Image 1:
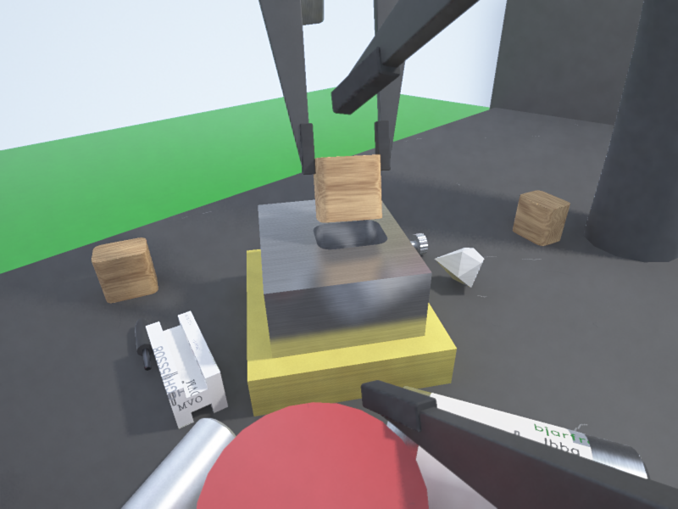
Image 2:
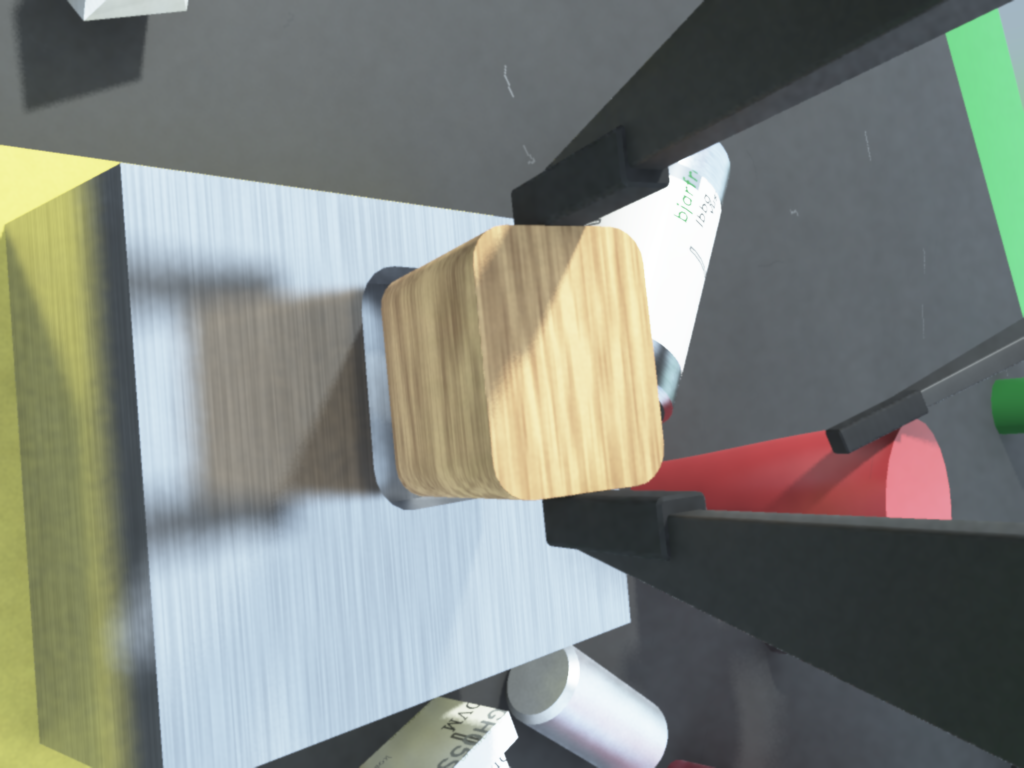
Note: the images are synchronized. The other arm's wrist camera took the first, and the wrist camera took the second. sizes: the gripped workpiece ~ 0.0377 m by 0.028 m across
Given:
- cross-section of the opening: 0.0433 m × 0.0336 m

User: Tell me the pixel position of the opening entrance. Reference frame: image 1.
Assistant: (349, 233)
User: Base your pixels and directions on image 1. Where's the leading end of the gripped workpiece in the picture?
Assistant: (348, 218)
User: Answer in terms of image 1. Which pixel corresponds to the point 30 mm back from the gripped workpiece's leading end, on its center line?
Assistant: (346, 168)
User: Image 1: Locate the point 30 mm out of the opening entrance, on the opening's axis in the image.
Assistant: (349, 188)
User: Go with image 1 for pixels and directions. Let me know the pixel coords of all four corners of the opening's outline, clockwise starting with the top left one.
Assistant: (311, 225), (376, 218), (391, 243), (319, 251)
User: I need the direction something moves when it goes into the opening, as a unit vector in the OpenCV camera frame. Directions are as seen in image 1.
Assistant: [0.02, 0.86, 0.51]
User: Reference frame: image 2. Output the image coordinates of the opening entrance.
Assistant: (439, 385)
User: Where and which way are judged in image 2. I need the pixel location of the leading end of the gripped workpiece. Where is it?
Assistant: (464, 382)
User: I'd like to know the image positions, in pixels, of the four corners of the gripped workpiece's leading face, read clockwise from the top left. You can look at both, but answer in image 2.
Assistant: (377, 277), (523, 275), (544, 481), (398, 500)
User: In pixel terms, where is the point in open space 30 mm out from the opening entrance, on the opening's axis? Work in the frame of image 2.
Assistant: (566, 371)
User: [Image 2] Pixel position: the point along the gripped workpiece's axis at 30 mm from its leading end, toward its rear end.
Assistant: (548, 363)
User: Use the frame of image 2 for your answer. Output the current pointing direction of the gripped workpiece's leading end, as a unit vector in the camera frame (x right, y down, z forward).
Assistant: [-0.46, 0.09, 0.88]
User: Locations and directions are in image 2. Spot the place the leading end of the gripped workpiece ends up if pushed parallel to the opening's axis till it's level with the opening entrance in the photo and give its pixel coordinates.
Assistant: (428, 386)
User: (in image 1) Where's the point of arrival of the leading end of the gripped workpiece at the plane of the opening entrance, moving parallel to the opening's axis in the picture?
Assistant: (348, 231)
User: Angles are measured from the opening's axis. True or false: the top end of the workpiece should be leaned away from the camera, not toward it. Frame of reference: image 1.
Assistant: False
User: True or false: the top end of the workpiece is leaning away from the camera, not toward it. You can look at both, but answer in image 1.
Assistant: True
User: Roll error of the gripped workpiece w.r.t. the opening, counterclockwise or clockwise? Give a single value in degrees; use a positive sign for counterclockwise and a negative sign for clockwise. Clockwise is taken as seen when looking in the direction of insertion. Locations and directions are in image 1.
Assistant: 0
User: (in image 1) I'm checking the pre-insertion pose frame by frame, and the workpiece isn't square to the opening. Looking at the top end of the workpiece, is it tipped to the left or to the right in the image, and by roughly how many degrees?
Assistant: To the left, about 2°
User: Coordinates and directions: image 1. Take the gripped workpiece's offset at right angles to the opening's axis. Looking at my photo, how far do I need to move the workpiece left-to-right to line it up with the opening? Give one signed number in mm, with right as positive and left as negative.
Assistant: +1 mm
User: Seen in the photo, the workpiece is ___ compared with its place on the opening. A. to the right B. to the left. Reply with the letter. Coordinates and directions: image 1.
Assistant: B
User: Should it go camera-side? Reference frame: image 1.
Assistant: Yes.
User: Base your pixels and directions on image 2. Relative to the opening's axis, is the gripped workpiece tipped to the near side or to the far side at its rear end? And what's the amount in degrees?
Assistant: Near side, 20 degrees
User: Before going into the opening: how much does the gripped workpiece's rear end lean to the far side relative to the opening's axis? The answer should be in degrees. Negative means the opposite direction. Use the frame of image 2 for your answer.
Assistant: -20
